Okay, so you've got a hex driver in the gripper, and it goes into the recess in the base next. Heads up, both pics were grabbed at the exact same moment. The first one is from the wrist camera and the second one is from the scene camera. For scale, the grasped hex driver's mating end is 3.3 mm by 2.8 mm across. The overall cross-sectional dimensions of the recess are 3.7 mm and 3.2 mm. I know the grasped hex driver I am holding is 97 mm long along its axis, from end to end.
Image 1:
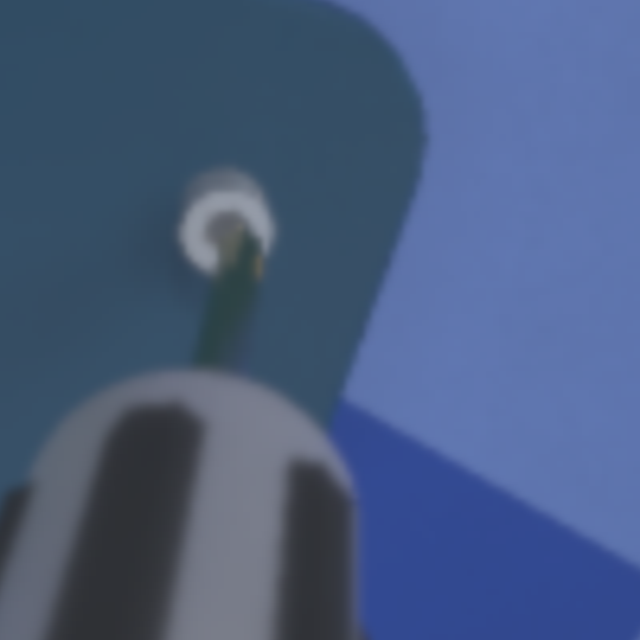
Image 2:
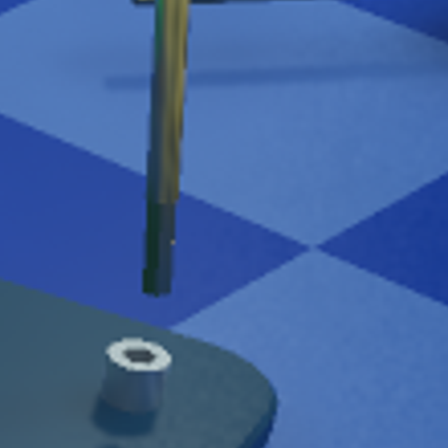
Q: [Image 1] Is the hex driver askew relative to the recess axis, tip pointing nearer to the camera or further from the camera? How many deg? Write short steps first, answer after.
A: Tip at (242, 249)
50 mm back along its center line: (192, 517)
If it were straight, that would be at (333, 596)
The difference has a component of 105.0 px nearer to the camera
At about 18.58 px/mm, that's 105.0 / 18.58 = 5.7 mm
Its rear end leans asin(5.7 / 50) = 7° that way, so its tip points further from the camera
Answer: further, 7°
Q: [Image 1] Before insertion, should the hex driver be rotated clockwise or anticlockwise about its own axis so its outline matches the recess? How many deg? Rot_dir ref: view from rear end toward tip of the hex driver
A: Can't tell exactly from this view: probably between 40° clockwise and 5° clockwise. I'd look again from closer, or from another side.
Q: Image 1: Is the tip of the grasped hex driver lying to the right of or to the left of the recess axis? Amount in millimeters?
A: right, 0.7 mm
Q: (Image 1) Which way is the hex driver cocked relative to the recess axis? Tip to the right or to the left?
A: right
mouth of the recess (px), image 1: (227, 232)
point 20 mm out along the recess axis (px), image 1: (253, 337)
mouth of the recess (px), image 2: (139, 355)
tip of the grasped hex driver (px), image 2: (156, 291)
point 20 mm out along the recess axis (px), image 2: (176, 179)
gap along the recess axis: 6.9 mm
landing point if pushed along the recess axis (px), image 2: (144, 350)
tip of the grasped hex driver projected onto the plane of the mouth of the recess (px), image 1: (233, 216)
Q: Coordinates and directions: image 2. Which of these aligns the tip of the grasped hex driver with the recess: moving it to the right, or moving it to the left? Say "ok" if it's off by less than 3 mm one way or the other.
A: ok
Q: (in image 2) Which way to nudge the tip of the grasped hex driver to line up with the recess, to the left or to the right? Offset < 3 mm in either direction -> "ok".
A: ok
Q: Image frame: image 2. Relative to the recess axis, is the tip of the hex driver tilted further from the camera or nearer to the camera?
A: nearer
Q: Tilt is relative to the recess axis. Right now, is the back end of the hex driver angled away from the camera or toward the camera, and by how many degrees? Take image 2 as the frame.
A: Away from the camera, 4 degrees
